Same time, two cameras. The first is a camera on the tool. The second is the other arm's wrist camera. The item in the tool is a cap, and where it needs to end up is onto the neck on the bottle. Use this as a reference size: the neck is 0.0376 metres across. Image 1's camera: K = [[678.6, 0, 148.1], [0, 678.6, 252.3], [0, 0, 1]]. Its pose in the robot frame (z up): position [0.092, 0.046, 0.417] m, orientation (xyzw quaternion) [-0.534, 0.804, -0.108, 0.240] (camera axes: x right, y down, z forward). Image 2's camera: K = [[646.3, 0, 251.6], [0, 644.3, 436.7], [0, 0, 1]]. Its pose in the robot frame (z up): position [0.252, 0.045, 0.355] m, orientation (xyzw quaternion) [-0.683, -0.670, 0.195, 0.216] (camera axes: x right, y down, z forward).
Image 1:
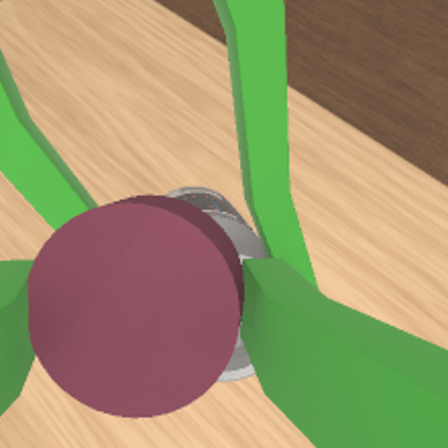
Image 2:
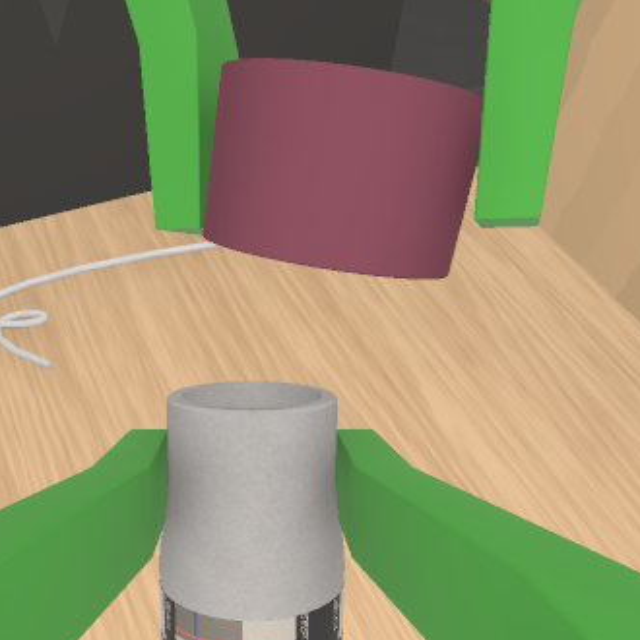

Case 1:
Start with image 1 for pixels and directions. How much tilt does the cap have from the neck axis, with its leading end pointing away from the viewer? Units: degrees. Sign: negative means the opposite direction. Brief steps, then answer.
Leading end at (151, 287)
20 mm back along its center line: (134, 306)
If it were straight, that would be at (153, 314)
The difference has a component of 11.9 px toward the viewer
At about 4.76 px/mm, that's 11.9 / 4.76 = 2.5 mm
Its rear end leans asin(2.5 / 20) = 7° that way, so its leading end points away from the viewer
Final answer: 7
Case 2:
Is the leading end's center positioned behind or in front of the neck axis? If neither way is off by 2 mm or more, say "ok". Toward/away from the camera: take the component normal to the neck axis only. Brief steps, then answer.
Image 1: leading end at (151, 287), neck at (225, 319)
Image 2: leading end at (324, 254), neck at (252, 394)
Let g be the gap along the axis, d the offset away from image 1's camera, and s the offset to the right in image 1
s ≈ -15.9 mm
In image 1 it looks -12.7 mm out along the axis: 0.34 g + 0.93 d + 0.11 s = -12.7
In image 2 it looks 24.3 mm out along the axis: 0.98 g + 0.17 d + 0.03 s = 24.3
Solving: g = 29.2 mm, d = -22.4 mm
Final answer: in front
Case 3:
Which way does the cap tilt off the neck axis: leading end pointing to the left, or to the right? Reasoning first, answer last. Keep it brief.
Leading end at (151, 287)
20 mm back along its center line: (134, 306)
If it were straight, that would be at (153, 314)
The difference has a component of 16.2 px to the left
At about 4.97 px/mm, that's 16.2 / 4.97 = 3.3 mm
Its rear end leans asin(3.3 / 20) = 9° that way, so its leading end points to the right
Final answer: right
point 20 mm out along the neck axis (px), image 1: (235, 345)
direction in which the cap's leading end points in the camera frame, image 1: [0.18, -0.14, 0.97]
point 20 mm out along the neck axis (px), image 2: (252, 302)
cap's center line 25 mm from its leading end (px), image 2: (353, 93)
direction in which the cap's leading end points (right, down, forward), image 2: [-0.14, 0.91, 0.38]
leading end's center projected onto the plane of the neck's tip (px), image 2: (320, 417)
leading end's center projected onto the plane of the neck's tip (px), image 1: (150, 257)
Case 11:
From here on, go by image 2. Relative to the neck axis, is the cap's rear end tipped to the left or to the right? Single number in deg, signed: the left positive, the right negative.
-9
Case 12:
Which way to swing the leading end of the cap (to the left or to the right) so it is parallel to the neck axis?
right
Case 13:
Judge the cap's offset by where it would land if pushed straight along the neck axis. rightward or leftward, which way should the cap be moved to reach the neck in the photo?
leftward
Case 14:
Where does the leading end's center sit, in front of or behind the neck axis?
in front
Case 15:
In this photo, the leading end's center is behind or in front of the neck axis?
in front
